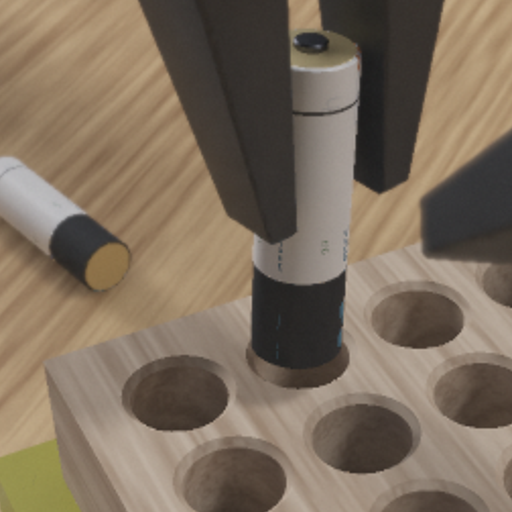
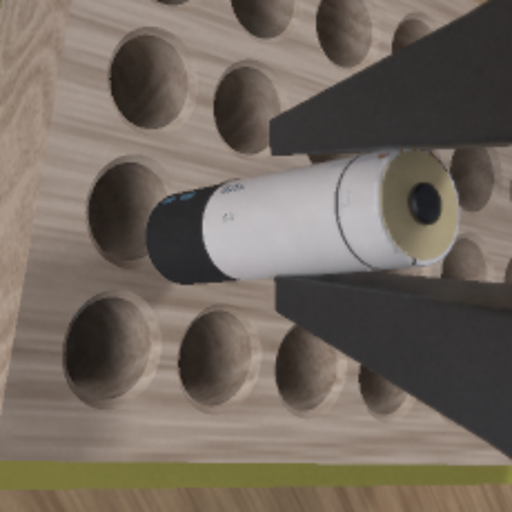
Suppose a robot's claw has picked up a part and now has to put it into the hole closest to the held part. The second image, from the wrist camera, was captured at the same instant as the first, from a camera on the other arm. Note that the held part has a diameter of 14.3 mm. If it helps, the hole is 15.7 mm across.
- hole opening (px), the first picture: (301, 351)
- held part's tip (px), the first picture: (295, 344)
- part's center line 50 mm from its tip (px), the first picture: (310, 47)
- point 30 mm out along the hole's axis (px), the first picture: (296, 199)
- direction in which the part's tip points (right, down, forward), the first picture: [-0.06, 0.82, 0.57]
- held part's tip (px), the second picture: (183, 238)
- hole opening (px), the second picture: (134, 211)
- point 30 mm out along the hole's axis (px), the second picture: (256, 214)
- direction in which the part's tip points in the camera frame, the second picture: [-0.59, 0.20, 0.78]
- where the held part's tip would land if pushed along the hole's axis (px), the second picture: (158, 237)
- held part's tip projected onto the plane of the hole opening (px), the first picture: (297, 377)
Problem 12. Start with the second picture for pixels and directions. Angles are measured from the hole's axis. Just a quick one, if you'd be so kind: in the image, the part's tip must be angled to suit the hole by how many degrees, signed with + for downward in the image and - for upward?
-6.5°
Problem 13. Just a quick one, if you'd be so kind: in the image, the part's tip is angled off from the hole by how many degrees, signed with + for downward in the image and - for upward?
+6.5°
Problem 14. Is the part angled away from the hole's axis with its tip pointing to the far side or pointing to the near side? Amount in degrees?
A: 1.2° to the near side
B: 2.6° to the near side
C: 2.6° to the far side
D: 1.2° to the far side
C
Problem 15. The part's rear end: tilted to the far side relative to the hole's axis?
no
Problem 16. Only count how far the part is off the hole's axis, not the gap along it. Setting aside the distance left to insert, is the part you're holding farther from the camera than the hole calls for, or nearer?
Farther
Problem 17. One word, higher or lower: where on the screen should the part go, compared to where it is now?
higher
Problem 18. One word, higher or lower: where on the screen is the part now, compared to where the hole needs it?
lower
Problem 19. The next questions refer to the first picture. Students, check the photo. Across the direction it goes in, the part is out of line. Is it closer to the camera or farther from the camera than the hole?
Closer
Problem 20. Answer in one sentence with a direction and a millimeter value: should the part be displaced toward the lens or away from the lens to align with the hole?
It should be displaced 6 mm away from the lens.
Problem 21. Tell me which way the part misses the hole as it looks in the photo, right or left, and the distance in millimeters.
Left, 1 millimeter
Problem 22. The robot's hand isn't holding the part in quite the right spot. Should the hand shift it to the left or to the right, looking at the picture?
It should shift it to the right.
